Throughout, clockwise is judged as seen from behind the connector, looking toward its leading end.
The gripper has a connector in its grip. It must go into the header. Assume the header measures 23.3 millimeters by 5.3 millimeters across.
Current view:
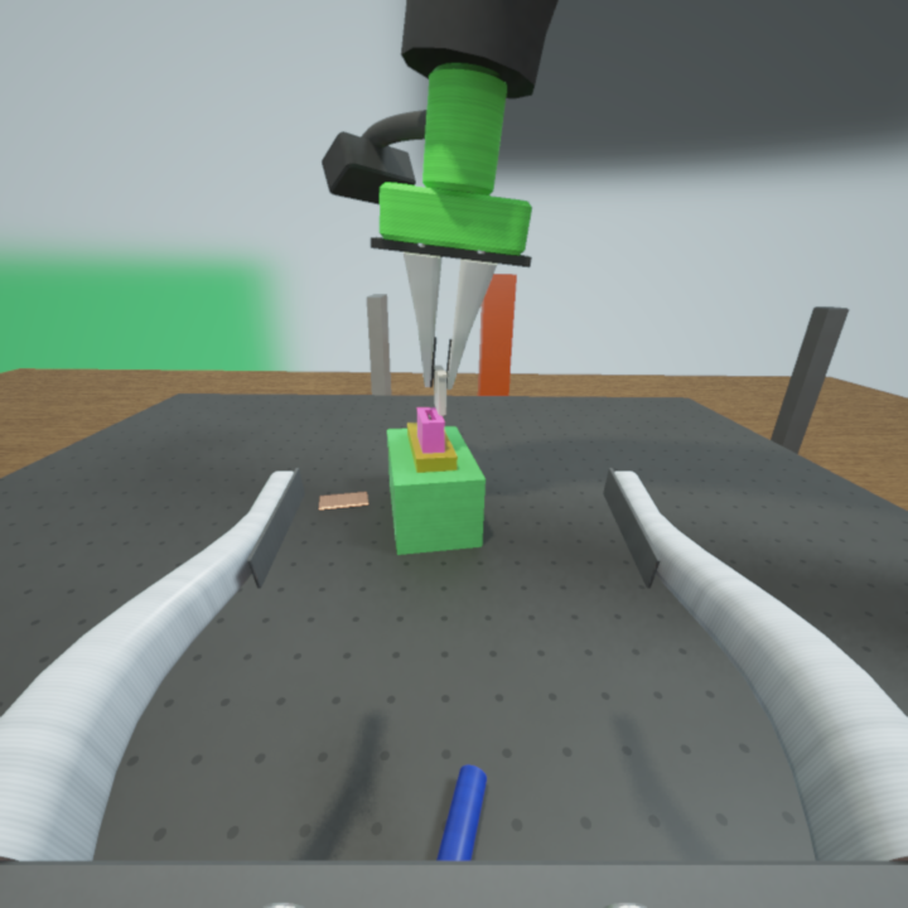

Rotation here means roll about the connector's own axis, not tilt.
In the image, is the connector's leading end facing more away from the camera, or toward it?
Away
